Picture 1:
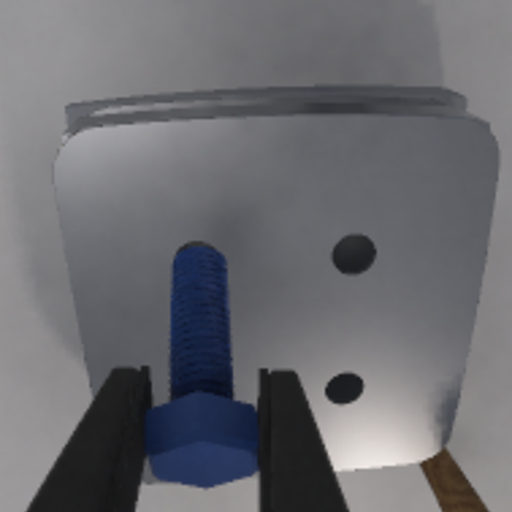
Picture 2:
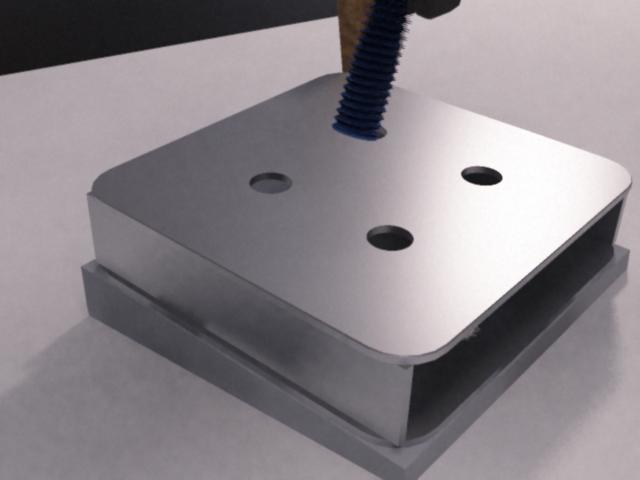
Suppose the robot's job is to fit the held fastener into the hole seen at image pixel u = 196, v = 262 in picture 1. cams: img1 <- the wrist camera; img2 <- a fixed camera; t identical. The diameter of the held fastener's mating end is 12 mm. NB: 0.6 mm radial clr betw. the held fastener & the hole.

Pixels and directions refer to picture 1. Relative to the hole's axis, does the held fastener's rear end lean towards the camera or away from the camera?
Away
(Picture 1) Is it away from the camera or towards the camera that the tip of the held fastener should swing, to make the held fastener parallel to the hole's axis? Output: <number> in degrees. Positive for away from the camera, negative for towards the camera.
21
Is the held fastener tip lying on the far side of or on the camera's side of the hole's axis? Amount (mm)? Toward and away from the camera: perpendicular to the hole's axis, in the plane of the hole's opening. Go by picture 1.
Camera's side, 17 mm
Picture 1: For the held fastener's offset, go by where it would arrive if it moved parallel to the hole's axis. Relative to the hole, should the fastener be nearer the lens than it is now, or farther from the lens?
Farther
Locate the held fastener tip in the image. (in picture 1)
[199, 264]
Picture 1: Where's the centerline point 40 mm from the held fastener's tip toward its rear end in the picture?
[202, 429]
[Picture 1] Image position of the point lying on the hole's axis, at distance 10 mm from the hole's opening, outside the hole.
[197, 278]
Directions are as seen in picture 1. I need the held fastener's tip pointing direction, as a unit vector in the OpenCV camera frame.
[-0.07, -0.80, 0.60]
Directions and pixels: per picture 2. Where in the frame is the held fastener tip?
[354, 133]
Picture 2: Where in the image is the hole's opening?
[390, 237]
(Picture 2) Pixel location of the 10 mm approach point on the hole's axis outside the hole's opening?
[392, 206]
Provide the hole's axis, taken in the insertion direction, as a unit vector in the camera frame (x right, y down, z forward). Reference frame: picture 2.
[-0.02, 0.83, 0.55]
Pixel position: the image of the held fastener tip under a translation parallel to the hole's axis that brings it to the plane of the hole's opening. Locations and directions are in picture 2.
[347, 260]
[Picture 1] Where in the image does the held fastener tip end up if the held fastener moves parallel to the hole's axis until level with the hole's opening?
[198, 206]
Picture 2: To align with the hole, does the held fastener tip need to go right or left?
Right
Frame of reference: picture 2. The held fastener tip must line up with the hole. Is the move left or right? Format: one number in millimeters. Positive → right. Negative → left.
11
